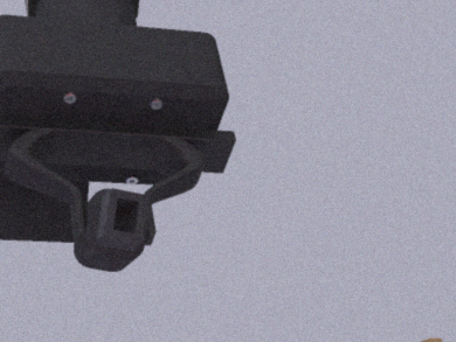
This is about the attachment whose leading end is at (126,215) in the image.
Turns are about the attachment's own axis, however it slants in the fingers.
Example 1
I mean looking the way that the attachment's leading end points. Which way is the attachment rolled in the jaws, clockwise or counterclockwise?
Counterclockwise
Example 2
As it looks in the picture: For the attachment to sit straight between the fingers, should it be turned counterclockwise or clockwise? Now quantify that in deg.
Counterclockwise, 8°
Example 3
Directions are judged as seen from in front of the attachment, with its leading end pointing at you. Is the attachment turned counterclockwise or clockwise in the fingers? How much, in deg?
Clockwise, 8°
